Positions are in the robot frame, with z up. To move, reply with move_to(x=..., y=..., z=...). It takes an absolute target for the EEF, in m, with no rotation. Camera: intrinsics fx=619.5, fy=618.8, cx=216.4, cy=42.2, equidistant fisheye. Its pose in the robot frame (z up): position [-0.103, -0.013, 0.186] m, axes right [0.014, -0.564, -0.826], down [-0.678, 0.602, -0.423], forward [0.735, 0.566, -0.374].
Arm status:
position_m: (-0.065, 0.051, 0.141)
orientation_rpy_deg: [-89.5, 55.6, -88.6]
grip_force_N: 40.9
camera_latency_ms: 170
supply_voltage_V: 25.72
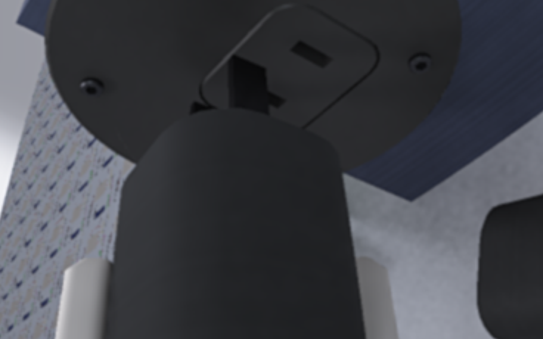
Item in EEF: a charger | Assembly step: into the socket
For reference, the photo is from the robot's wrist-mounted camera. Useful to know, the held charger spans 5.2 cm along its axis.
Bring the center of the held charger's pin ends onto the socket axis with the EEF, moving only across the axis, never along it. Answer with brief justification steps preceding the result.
Now at (-0.065, 0.051, 0.141)
Move by (0.000, -0.005, -0.010)
x: -0.065 + 0.000 = -0.065
y: 0.051 - 0.005 = 0.046
z: 0.141 - 0.010 = 0.131
Final answer: move_to(x=-0.065, y=0.046, z=0.131)
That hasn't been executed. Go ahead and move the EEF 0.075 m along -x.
move_to(x=-0.140, y=0.051, z=0.141)
